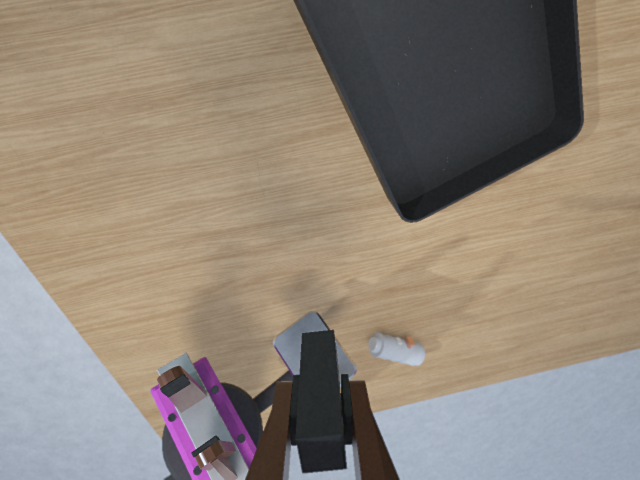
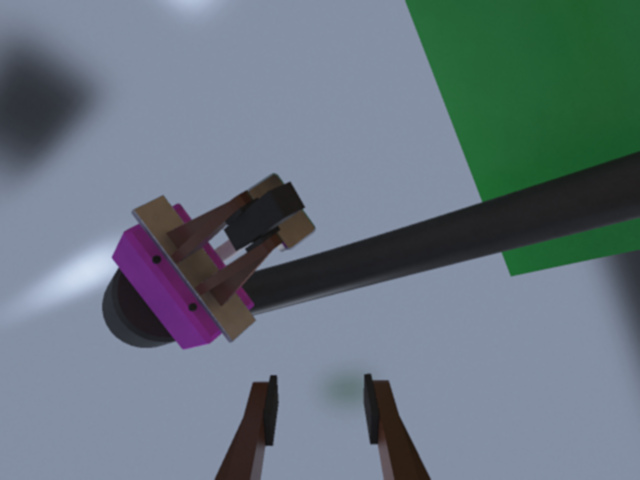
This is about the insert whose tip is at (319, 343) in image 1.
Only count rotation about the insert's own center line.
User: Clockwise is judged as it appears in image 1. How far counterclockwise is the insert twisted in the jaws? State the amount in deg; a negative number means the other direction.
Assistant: 6
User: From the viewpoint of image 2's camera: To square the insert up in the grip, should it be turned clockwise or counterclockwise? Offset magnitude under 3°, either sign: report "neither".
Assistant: counterclockwise
